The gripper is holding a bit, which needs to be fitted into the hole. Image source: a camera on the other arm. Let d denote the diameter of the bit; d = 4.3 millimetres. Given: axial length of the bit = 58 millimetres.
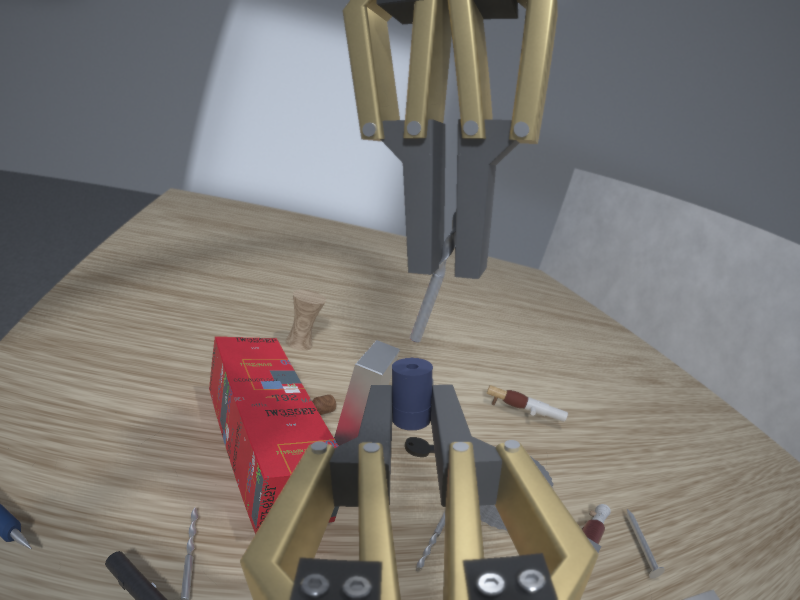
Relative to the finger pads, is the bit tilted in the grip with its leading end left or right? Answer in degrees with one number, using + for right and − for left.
-17

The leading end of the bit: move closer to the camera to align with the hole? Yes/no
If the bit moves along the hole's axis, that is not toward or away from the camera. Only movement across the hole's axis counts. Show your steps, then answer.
Leading end at [414, 340], hole at [412, 366]
Gap along the axis ≈ 9.8 mm
Pushed straight in, it lands at [414, 364]
Its miss has a component of 2.2 px farther from the camera
Scale that way ≈ 1.18 px/mm
Offset = 2.2 / 1.18 = 1.9 mm
=> Yes

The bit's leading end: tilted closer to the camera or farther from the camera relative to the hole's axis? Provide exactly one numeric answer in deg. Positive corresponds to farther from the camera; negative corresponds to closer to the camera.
-3

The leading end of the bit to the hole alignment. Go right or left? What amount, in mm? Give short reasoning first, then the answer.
Leading end at [414, 340], hole at [412, 366]
Gap along the axis ≈ 9.8 mm
Pushed straight in, it lands at [414, 364]
Its miss has a component of 2.0 px right
Scale that way ≈ 2.68 px/mm
Offset = 2.0 / 2.68 = 0.7 mm
=> 0.7 mm left

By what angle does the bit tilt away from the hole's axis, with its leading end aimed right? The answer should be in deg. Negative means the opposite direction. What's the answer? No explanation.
-18
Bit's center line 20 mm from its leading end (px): [432, 290]
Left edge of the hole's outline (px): [406, 366]
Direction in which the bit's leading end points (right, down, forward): [-0.31, 0.91, 0.26]
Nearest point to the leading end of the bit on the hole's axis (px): [412, 342]
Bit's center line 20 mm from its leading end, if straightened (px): [415, 287]
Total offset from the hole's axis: 2.0 mm
